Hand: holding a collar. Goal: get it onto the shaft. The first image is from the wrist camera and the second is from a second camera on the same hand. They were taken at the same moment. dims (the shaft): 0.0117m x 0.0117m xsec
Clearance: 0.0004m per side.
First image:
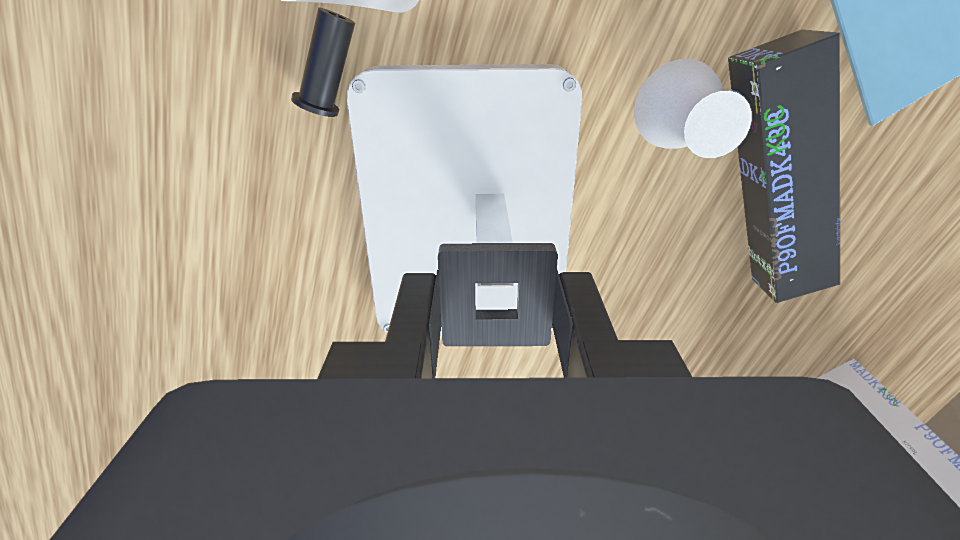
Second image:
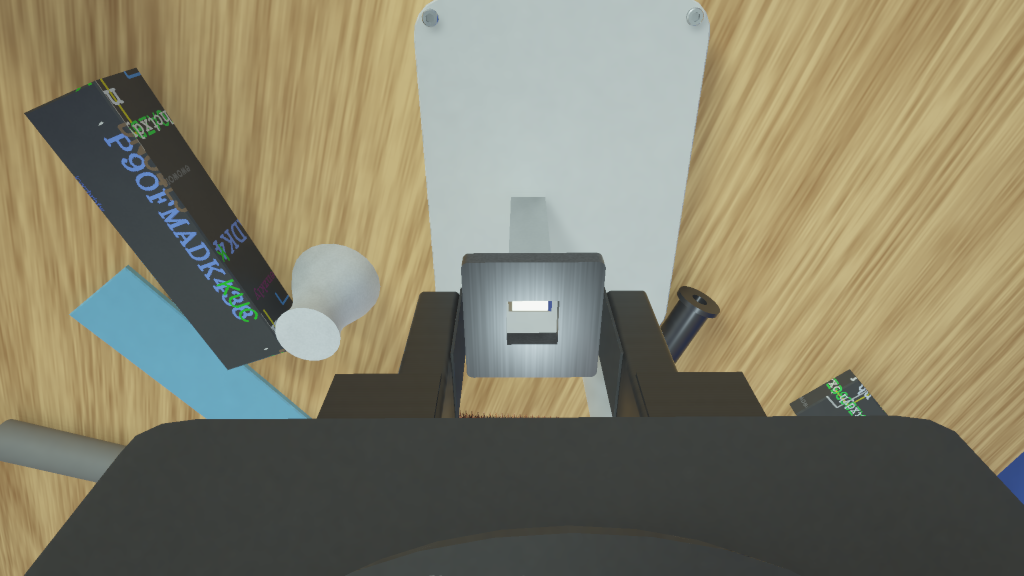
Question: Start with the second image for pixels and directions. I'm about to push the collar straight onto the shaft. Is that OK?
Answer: No. Move the collar 1 mm farther from the camera. Then push it straight on.
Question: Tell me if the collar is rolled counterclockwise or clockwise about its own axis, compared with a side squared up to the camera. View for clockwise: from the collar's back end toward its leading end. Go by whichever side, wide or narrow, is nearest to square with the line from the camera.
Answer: Clockwise
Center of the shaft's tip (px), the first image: (495, 272)
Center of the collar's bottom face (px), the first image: (496, 292)
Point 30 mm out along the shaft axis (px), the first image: (501, 329)
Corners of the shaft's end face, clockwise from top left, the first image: (480, 259), (511, 258), (510, 284), (480, 285)
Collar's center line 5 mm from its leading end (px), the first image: (497, 301)
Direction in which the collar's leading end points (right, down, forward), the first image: [0.00, -0.50, 0.87]
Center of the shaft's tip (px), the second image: (530, 295)
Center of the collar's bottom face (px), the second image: (531, 311)
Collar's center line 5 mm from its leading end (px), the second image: (532, 323)
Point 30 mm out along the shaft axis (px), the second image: (532, 367)
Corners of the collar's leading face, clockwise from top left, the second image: (462, 252), (603, 251), (593, 364), (468, 365)
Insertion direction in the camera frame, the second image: [0.01, -0.51, 0.86]
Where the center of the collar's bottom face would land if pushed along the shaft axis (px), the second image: (531, 291)
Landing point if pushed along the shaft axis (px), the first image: (495, 275)
